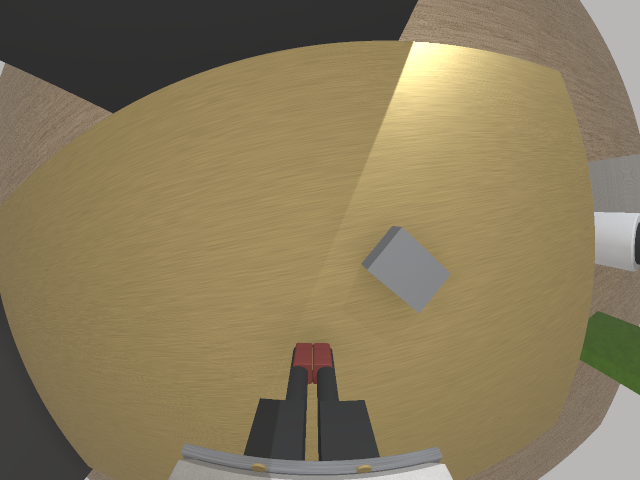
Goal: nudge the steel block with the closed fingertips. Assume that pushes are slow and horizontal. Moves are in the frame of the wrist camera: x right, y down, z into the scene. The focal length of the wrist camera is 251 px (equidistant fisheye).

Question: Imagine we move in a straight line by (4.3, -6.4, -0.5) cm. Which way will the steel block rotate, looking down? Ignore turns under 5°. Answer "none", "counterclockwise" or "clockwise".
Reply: clockwise

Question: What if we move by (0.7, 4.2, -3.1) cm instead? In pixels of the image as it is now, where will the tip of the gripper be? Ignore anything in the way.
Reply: (323, 427)
